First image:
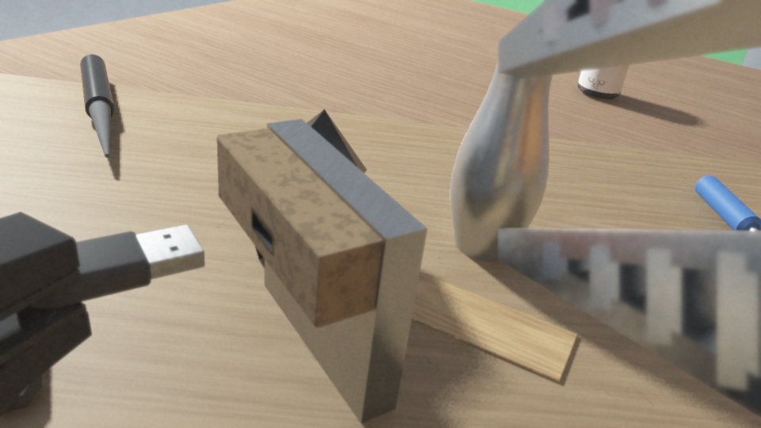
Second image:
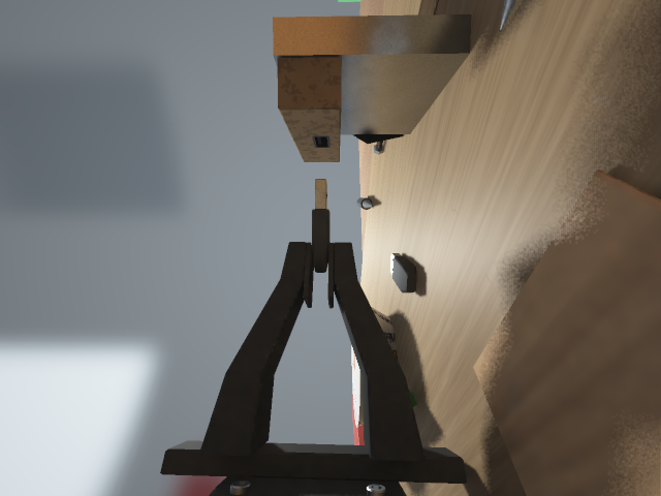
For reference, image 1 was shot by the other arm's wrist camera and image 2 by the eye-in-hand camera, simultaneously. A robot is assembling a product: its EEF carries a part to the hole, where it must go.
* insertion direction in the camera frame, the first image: [0.84, -0.20, 0.51]
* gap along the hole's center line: 16.1 mm
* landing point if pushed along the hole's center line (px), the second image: (321, 142)
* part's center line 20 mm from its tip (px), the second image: (321, 229)
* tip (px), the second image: (321, 181)
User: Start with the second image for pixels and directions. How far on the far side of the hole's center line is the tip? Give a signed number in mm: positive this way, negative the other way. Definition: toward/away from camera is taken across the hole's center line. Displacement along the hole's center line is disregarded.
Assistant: 0.1
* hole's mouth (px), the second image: (321, 142)
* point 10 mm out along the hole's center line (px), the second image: (321, 166)
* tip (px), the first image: (196, 245)
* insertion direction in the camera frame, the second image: [0.01, -1.00, -0.06]
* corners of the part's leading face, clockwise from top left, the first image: (187, 224), (204, 250), (205, 267), (188, 239)
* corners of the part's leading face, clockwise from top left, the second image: (314, 178), (326, 178), (327, 184), (317, 184)
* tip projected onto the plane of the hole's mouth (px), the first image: (262, 230)
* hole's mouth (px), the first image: (262, 230)
